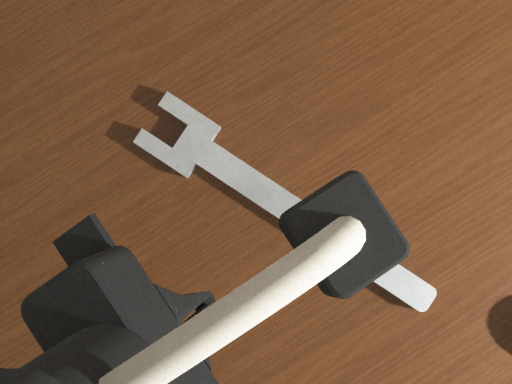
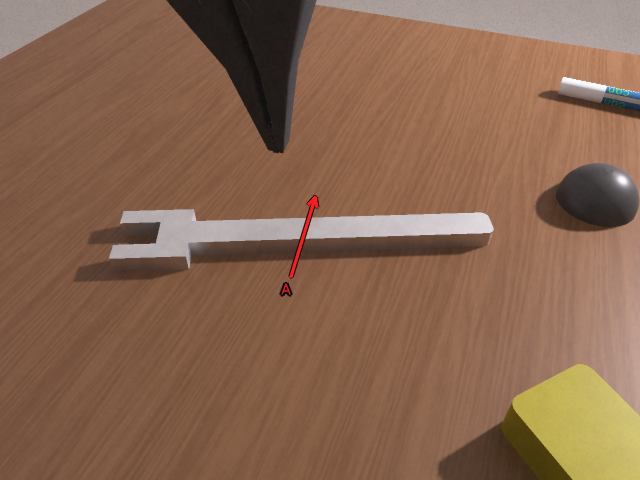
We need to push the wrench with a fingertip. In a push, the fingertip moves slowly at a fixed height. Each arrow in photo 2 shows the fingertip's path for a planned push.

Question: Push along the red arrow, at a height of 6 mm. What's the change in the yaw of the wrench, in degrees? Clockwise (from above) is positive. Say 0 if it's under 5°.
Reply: -20
